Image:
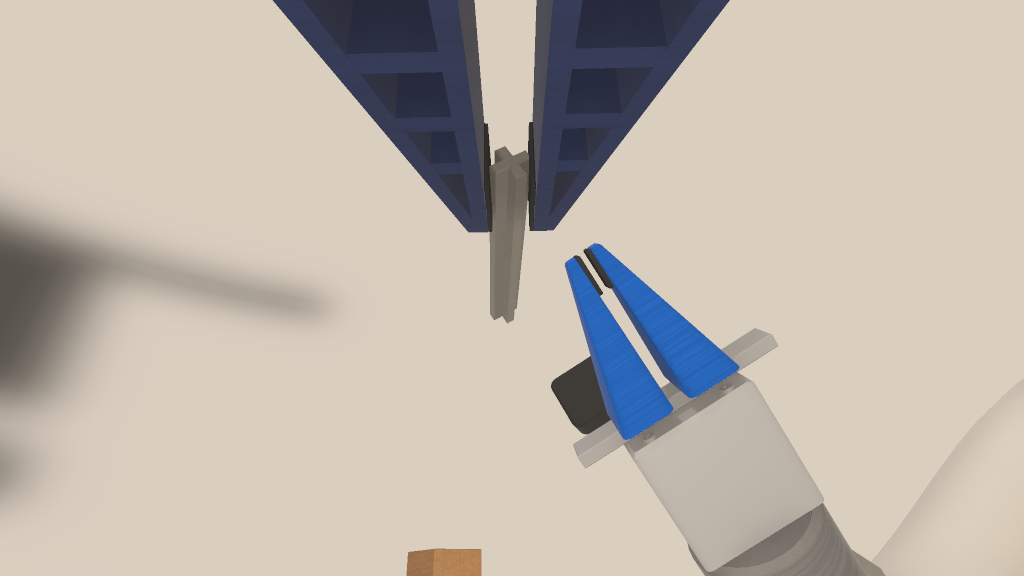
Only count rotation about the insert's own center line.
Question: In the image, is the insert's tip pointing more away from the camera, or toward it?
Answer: Away
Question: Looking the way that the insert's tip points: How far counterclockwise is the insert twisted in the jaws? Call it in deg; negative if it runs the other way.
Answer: 30
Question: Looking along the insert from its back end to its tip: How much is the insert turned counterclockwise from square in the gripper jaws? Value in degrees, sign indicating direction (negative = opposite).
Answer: 30
